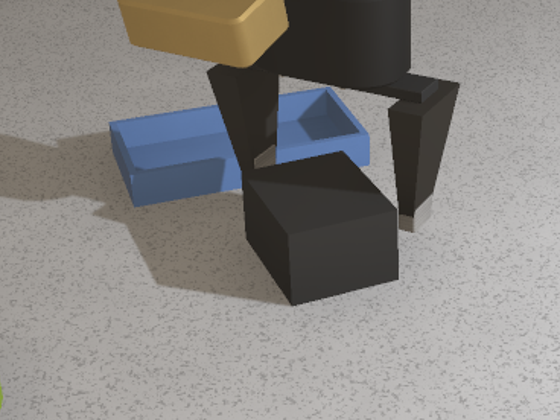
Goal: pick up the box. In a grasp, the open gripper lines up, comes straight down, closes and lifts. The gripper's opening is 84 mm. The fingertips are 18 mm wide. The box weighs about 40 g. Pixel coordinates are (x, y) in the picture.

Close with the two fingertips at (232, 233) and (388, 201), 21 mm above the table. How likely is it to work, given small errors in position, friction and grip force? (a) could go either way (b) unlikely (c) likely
c
